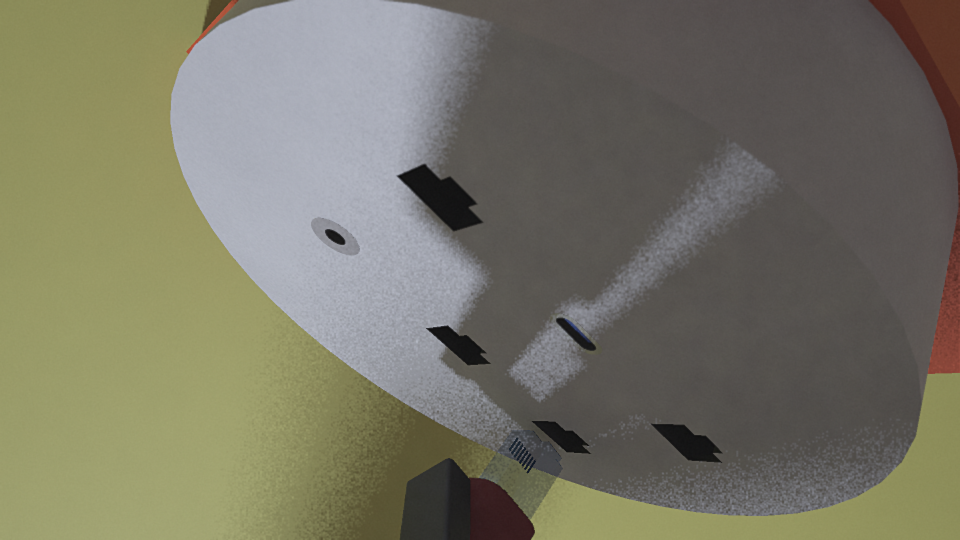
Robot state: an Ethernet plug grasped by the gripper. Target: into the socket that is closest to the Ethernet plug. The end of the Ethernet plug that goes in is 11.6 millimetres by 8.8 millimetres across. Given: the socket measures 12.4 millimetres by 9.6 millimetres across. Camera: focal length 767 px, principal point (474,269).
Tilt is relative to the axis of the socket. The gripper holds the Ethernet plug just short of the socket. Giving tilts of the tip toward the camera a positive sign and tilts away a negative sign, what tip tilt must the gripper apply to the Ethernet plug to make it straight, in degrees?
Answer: +6.6°
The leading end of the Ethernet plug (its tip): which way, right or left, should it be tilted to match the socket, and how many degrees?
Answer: Left, 8.2°
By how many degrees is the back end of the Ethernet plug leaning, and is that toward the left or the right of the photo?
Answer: 8.2°, toward the left.
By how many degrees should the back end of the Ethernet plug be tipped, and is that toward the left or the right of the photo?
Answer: 8.2°, toward the right.
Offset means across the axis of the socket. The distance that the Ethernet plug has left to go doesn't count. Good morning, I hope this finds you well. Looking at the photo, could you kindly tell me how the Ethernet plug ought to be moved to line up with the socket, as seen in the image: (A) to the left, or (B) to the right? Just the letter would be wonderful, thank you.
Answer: B
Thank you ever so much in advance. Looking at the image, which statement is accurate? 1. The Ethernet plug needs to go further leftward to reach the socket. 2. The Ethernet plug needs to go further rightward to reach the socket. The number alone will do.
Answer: 2
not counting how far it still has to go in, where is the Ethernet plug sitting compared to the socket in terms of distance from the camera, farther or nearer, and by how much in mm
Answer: farther, 3 mm
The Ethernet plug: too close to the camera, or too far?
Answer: Too far
